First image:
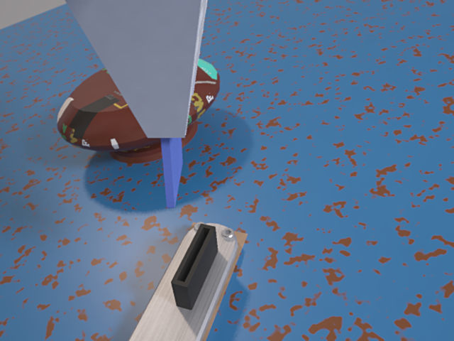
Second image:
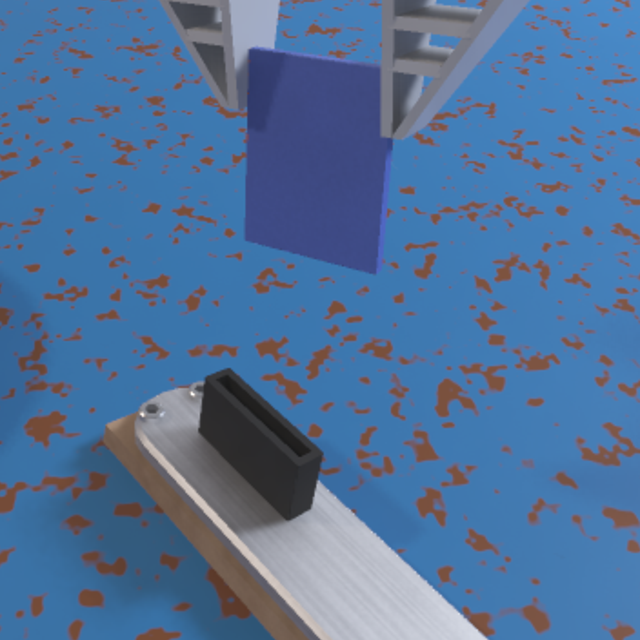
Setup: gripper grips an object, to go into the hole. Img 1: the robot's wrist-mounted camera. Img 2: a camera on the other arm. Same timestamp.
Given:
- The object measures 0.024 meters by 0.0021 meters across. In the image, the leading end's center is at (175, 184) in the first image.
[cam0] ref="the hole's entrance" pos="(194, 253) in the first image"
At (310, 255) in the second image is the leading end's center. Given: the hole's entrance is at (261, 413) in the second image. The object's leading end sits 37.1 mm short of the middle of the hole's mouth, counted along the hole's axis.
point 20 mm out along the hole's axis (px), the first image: (188, 213)
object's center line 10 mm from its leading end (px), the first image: (173, 154)
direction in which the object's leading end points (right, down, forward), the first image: [0.00, 0.86, 0.52]
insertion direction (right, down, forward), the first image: [0.06, 0.77, 0.64]
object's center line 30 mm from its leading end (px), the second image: (320, 70)
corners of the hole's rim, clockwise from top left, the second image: (215, 379), (227, 374), (311, 451), (299, 457)
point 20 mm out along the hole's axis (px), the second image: (276, 326)
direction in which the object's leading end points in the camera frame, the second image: [-0.04, 0.92, 0.39]
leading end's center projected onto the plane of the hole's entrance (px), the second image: (279, 428)
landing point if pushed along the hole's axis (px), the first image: (189, 263)

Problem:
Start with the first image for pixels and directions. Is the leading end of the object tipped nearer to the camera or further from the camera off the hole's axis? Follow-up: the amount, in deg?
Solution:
nearer, 8°

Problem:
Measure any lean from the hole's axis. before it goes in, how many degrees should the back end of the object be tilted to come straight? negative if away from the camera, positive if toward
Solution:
+8°

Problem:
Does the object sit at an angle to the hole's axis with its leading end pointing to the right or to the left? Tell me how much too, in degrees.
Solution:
left, 5°

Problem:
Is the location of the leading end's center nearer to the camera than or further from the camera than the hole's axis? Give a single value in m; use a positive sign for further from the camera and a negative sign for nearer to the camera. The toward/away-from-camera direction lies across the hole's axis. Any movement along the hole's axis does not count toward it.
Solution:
-0.0043

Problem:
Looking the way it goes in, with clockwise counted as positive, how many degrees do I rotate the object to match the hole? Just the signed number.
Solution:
+19

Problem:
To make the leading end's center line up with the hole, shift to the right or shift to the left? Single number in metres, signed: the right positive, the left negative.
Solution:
0.0023

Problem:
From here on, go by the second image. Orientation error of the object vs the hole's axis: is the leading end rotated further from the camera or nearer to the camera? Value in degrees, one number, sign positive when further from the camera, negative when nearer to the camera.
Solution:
-7
